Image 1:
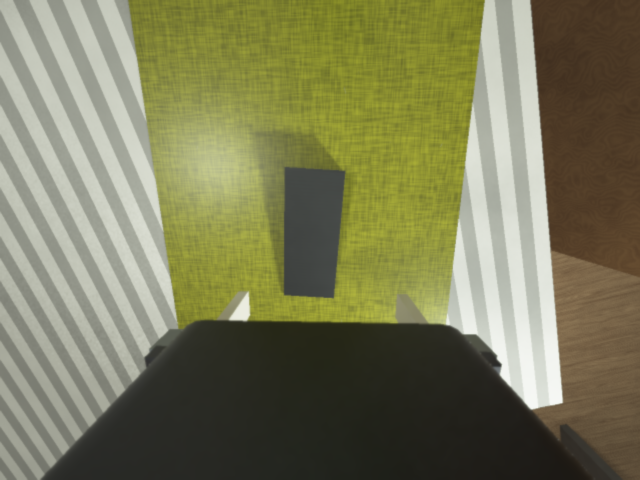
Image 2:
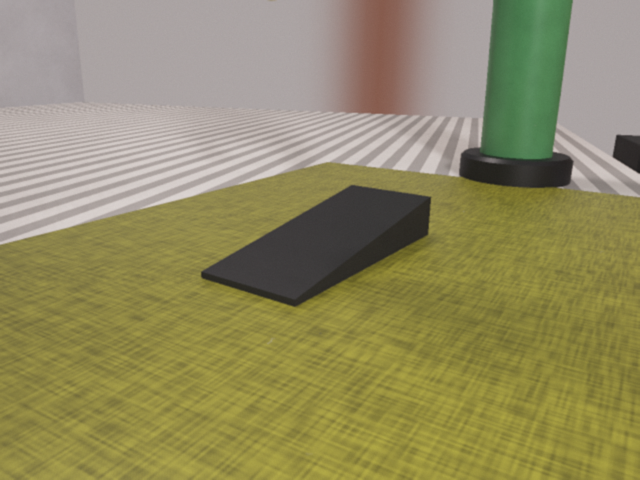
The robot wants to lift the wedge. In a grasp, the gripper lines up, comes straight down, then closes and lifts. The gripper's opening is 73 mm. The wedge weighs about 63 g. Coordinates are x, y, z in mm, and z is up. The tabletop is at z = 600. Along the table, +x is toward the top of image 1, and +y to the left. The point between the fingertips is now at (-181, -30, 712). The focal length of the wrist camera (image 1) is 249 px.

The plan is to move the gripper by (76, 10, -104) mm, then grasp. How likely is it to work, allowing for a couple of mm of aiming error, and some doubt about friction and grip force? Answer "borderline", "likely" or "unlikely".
unlikely

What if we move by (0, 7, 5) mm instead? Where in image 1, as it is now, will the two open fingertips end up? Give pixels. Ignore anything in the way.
(232, 306) and (383, 309)

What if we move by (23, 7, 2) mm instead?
(231, 258) and (385, 260)

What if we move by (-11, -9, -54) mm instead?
(285, 281) and (386, 282)

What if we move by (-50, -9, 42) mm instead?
(249, 472) and (440, 477)

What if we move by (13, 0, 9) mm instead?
(242, 285) and (403, 287)

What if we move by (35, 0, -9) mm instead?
(250, 229) and (395, 231)

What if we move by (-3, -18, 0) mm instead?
(285, 308) and (430, 311)
